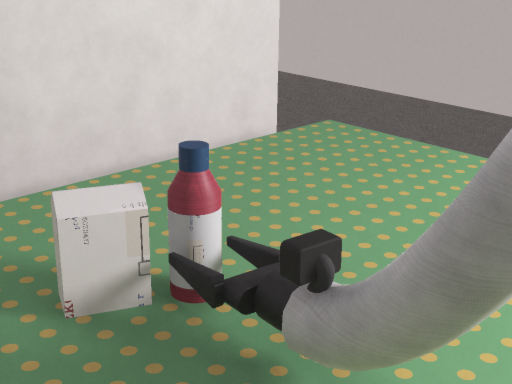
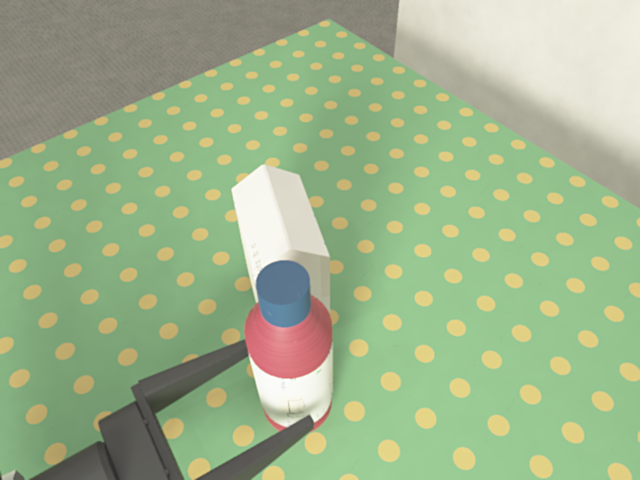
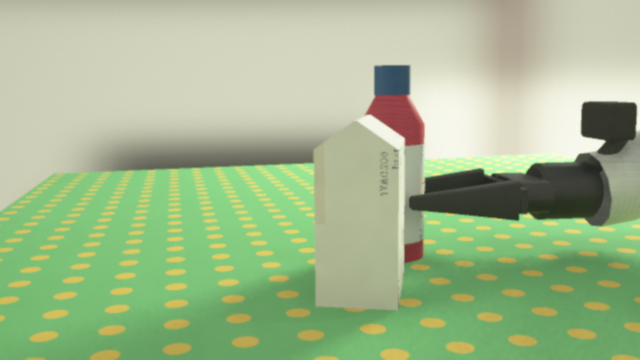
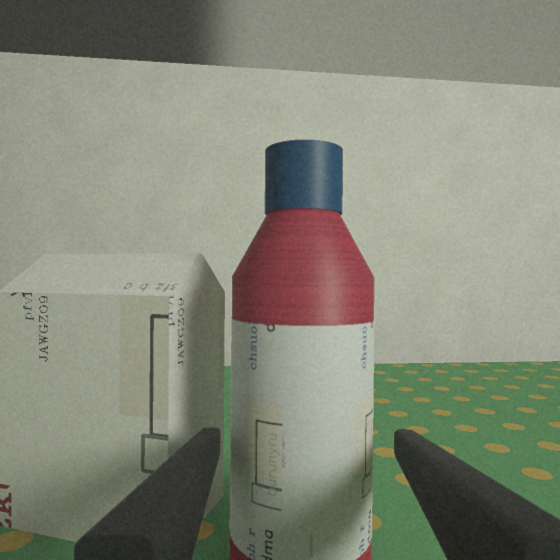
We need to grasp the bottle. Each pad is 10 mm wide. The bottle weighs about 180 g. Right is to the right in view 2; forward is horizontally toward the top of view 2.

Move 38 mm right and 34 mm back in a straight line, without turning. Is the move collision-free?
No.
